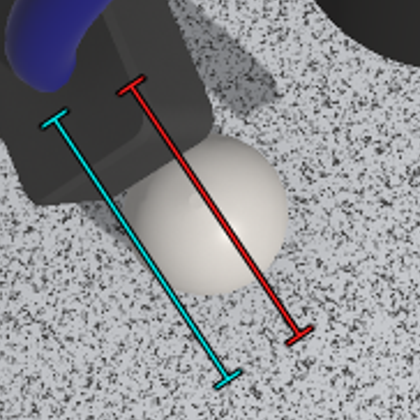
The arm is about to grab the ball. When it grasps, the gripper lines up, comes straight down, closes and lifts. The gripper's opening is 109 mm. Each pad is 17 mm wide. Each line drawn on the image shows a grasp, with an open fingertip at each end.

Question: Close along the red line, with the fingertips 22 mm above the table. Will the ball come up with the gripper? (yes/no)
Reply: yes
